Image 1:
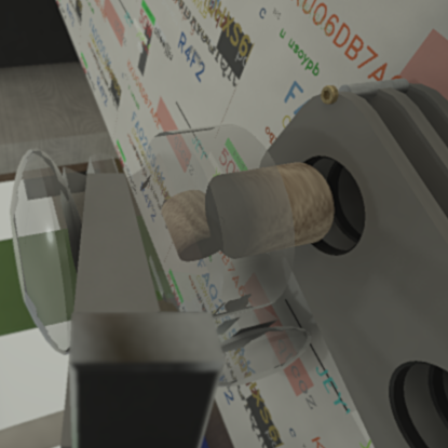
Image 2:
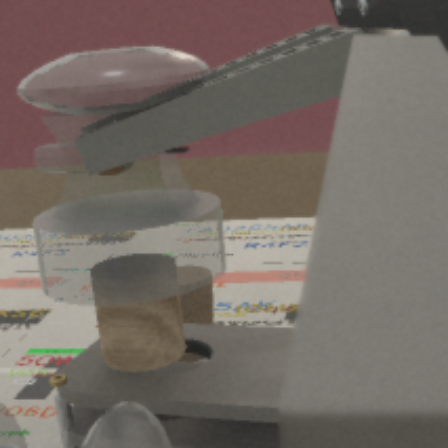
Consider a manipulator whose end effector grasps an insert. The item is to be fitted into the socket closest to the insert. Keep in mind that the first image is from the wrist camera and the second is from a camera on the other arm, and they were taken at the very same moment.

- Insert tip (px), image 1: x=305, y=201
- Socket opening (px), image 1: x=324, y=205
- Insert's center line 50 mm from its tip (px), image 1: x=166, y=227
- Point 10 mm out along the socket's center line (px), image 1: x=297, y=210
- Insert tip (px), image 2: x=144, y=355
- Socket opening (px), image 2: x=163, y=356
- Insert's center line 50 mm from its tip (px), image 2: x=125, y=201
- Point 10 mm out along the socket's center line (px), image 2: x=159, y=327
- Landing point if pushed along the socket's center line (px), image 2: x=145, y=361
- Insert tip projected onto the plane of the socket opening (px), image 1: x=310, y=200
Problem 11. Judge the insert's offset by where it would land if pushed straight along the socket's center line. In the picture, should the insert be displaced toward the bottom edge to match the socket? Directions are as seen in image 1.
Yes
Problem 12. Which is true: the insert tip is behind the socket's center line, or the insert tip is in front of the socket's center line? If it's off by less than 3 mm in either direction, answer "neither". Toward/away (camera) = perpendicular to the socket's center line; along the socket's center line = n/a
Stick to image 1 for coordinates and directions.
Behind
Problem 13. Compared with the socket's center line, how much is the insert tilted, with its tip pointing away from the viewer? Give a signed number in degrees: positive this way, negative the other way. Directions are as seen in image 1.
0.0
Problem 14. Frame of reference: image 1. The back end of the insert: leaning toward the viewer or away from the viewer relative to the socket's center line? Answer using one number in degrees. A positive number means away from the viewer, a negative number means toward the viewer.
0.0
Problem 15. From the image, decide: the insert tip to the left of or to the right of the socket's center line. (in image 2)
Left
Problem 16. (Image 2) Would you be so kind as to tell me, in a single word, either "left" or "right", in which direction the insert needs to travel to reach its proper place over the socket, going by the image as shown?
right
